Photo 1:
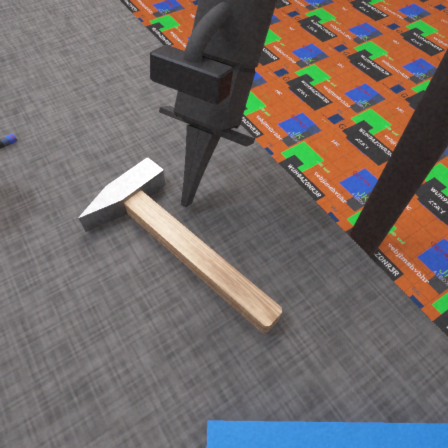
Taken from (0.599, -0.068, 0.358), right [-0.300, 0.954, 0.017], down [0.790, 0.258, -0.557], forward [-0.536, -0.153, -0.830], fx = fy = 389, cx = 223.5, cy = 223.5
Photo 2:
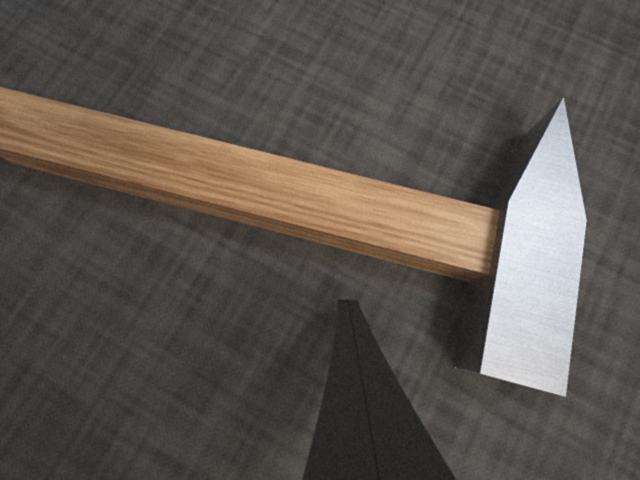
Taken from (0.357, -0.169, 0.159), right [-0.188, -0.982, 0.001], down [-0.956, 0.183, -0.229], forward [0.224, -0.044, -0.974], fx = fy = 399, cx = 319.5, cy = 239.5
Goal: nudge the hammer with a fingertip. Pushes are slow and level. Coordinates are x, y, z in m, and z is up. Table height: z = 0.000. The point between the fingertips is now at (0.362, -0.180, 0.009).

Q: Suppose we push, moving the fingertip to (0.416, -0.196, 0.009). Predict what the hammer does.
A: It slides, and turns clockwise by about 30° (seen from above).
